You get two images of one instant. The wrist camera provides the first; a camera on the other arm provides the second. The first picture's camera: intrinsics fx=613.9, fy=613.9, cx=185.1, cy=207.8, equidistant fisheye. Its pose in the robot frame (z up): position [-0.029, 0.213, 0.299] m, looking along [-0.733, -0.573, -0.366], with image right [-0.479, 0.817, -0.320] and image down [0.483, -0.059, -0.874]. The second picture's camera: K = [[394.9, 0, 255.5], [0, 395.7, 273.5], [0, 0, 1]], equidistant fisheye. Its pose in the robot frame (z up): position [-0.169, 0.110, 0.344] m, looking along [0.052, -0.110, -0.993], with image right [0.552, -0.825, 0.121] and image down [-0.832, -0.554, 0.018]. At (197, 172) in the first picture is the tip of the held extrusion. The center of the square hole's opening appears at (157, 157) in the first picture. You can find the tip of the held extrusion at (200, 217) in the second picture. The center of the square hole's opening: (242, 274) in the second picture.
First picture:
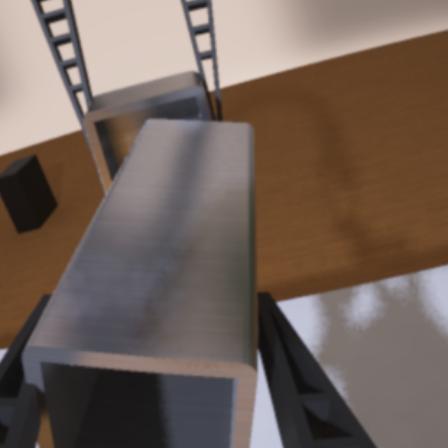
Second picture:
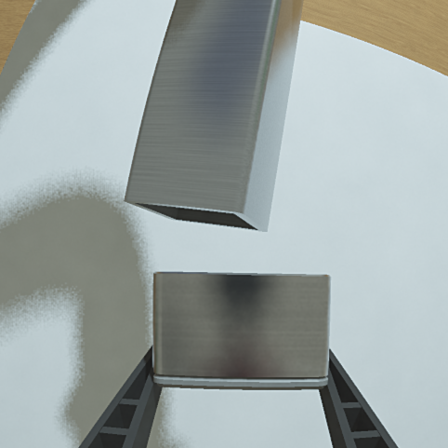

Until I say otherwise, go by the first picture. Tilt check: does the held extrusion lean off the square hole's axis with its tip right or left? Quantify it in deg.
right, 8°
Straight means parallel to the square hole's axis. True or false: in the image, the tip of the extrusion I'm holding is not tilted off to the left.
True
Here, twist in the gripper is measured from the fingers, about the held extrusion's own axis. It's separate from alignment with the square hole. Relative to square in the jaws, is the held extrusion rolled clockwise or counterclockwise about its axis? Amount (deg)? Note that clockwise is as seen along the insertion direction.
0°
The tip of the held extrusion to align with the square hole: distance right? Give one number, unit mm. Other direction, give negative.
-11.1
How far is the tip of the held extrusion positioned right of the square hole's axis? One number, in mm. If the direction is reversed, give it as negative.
11.1
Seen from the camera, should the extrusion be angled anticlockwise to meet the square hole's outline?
Yes
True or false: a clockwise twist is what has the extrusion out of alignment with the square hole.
True
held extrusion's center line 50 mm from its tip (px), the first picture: (178, 261)
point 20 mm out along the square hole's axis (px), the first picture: (157, 181)
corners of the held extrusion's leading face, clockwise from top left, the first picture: (143, 118), (254, 123), (248, 224), (145, 218)
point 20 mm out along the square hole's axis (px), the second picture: (243, 194)
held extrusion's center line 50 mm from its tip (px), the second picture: (234, 47)
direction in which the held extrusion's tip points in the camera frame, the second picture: [-0.16, 0.99, 0.00]
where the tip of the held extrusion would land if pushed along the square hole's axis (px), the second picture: (199, 273)
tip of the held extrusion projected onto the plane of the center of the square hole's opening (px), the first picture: (194, 155)
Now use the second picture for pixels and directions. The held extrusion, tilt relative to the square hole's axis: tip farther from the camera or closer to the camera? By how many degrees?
farther, 2°
